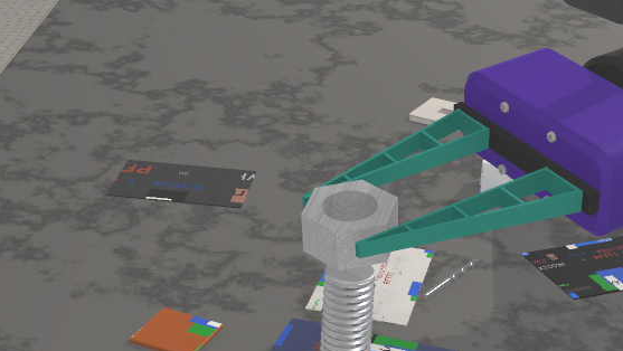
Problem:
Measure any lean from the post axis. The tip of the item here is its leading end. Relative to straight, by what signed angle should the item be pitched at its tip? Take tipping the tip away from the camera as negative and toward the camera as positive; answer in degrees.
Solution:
+7°

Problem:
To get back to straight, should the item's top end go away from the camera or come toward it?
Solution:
Away

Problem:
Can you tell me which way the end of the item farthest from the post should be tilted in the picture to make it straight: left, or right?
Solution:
Right

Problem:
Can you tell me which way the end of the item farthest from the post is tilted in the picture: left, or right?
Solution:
Left

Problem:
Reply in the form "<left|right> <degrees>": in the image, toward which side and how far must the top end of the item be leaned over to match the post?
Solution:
right 4
